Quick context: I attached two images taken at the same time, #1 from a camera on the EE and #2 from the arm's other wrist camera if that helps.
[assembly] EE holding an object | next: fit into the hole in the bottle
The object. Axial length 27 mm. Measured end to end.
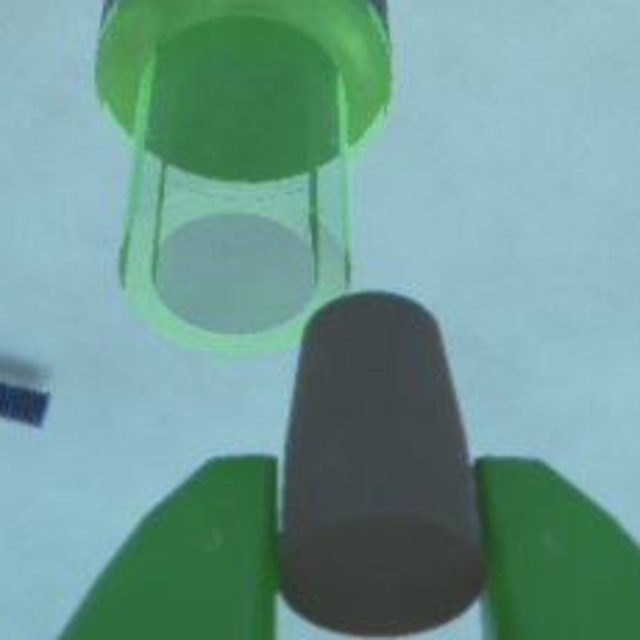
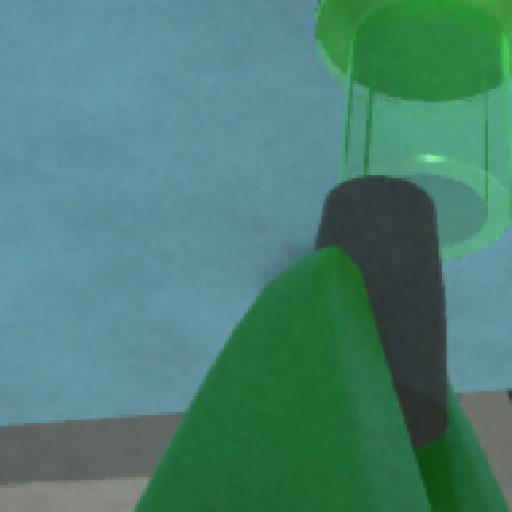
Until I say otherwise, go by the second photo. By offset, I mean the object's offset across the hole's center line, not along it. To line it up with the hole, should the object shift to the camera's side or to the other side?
the other side
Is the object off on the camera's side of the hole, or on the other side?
the camera's side
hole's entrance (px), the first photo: [234, 276]
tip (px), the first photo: [371, 341]
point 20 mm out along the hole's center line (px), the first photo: [228, 431]
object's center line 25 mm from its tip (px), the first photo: [380, 558]
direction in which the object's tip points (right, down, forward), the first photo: [0.01, -0.70, 0.71]
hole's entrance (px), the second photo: [423, 213]
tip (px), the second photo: [379, 209]
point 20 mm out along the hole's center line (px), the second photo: [419, 347]
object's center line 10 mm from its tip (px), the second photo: [375, 280]
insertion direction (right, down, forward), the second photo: [0.09, -0.79, 0.60]
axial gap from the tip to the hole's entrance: 8.5 mm
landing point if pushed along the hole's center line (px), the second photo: [382, 153]
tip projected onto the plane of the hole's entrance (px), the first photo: [368, 278]
